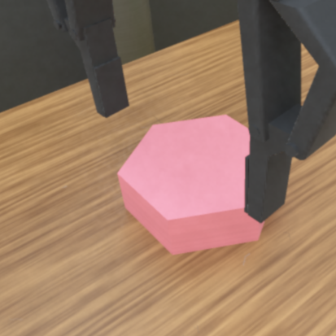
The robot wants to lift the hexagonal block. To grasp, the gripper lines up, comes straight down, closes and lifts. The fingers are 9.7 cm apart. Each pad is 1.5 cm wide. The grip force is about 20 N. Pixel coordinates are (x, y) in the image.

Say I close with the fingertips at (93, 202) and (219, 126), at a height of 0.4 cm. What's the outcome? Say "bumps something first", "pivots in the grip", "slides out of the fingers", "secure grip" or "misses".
slides out of the fingers
